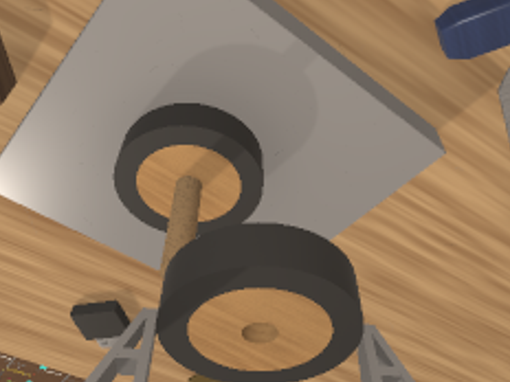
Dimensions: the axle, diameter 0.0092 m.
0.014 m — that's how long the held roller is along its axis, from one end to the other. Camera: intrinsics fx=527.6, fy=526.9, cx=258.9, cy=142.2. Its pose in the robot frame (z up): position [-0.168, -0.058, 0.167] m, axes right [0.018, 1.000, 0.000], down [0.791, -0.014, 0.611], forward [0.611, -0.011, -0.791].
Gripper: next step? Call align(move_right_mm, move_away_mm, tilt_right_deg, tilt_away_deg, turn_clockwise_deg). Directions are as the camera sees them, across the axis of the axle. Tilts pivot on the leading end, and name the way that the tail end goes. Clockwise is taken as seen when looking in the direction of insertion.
align(-24.2, 8.2, 0, 0, 0)

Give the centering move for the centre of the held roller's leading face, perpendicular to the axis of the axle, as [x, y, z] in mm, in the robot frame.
[5.3, -25.0, 0.0]

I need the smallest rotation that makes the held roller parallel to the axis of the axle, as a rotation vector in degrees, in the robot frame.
[0, 0, 0]

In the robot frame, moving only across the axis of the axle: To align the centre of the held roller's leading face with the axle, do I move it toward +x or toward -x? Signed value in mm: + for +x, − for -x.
5.3

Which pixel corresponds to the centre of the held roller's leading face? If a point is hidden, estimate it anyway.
(260, 286)

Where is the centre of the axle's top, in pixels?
(175, 273)

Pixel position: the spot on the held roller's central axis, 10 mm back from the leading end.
(260, 318)

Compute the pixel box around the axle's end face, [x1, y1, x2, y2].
[159, 263, 190, 283]

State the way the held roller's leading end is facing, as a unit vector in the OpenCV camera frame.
[0.00, -0.61, 0.79]

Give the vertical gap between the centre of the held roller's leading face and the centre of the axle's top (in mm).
9.1 mm

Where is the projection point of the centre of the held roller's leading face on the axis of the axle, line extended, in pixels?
(171, 299)

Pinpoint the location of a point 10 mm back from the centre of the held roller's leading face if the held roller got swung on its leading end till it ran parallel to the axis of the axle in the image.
(260, 318)
